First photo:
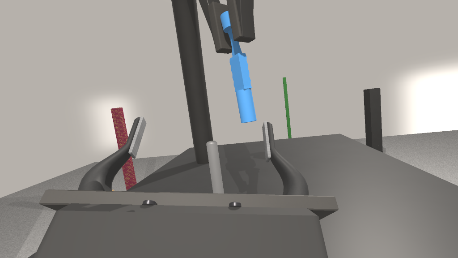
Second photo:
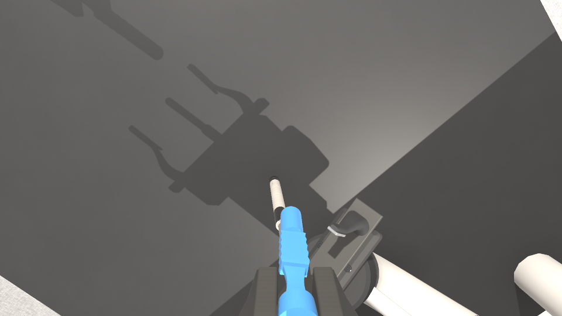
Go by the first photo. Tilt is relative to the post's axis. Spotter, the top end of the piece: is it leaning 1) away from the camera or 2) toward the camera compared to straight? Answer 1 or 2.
1

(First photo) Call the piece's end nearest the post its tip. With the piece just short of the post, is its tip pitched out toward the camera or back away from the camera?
Out toward the camera

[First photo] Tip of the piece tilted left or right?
Right

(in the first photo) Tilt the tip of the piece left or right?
Left

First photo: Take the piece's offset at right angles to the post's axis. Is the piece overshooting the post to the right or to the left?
right

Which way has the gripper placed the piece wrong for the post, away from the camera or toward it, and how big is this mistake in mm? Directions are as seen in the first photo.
Away from the camera, 21.8 mm.
